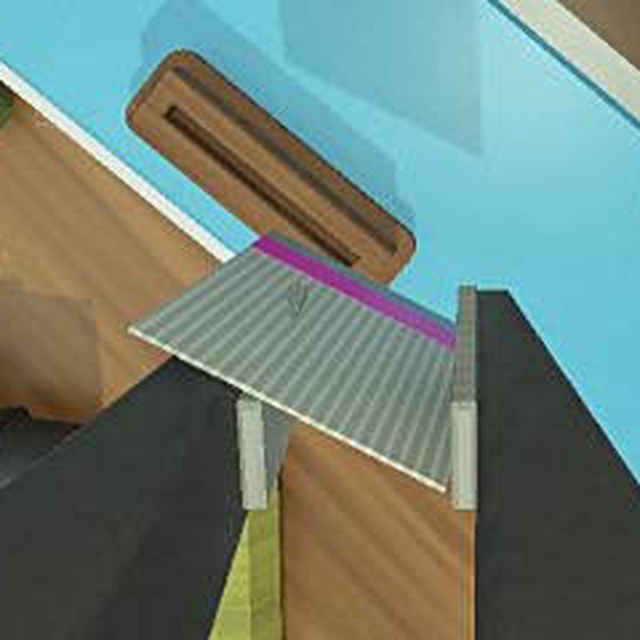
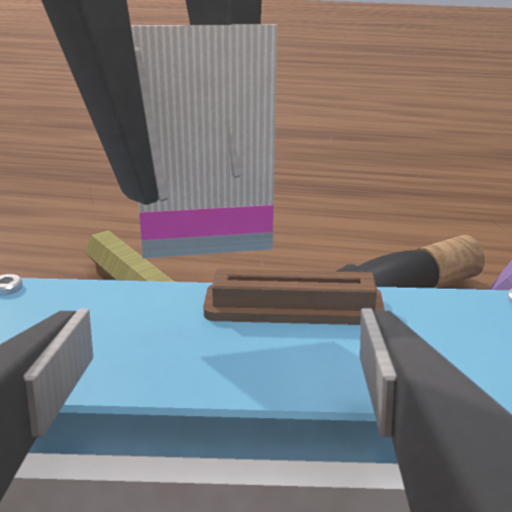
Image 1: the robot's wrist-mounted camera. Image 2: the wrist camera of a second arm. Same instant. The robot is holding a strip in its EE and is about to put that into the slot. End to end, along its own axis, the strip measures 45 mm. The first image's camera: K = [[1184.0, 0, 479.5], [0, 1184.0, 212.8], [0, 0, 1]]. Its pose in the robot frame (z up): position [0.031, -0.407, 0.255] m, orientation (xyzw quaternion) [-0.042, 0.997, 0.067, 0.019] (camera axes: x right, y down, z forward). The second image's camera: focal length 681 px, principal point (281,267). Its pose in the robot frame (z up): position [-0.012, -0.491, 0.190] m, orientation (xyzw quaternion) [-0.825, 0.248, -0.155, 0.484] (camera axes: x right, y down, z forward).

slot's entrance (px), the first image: (260,186)
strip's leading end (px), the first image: (377,285)
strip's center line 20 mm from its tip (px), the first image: (345,329)
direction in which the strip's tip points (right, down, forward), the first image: [0.07, -0.15, 0.99]
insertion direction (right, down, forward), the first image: [0.04, -0.13, 0.99]
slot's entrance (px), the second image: (294,278)
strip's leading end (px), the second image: (208,253)
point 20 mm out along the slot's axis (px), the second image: (297,190)
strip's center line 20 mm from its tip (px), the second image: (206,159)
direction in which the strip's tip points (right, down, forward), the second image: [-0.02, 0.89, 0.46]
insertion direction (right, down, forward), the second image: [-0.02, 0.88, 0.48]
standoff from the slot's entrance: 6.3 mm
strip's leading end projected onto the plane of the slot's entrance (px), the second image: (209,279)
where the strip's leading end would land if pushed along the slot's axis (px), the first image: (384,275)
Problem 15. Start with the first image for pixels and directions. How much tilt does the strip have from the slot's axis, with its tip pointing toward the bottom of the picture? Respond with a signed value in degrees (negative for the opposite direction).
-1
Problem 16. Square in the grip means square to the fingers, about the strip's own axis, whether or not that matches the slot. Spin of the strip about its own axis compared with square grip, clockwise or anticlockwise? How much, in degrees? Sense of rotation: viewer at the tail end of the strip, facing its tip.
27° clockwise
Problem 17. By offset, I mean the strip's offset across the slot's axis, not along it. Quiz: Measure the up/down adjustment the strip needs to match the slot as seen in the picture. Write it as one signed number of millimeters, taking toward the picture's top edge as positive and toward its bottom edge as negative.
+10.4 mm
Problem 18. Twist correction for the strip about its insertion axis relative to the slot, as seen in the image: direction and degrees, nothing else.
clockwise 13°
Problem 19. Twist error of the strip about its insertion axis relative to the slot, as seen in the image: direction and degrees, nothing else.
counterclockwise 13°
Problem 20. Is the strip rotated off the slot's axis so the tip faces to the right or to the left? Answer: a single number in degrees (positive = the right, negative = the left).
1
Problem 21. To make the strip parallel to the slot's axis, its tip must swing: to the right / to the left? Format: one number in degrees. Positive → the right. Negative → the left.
-1
